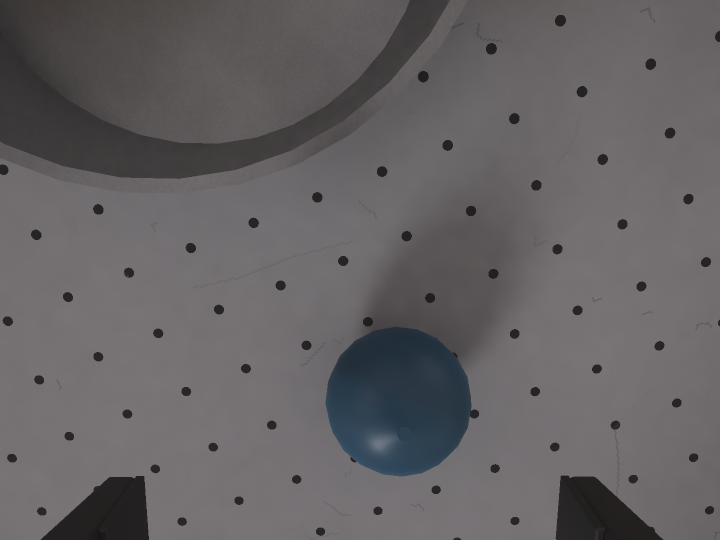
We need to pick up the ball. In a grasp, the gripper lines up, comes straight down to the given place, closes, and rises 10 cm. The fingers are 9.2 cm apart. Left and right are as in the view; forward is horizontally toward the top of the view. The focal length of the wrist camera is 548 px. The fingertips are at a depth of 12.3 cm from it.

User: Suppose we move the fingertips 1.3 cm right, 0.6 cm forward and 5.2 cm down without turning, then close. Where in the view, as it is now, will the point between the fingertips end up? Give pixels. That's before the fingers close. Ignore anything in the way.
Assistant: [395, 388]

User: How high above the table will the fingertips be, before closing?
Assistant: 1.6 cm

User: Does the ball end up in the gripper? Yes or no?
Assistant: Yes

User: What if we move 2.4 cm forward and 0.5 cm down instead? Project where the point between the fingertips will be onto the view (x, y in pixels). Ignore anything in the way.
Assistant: [353, 398]

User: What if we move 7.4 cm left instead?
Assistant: [21, 509]

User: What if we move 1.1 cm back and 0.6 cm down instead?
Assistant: [353, 532]
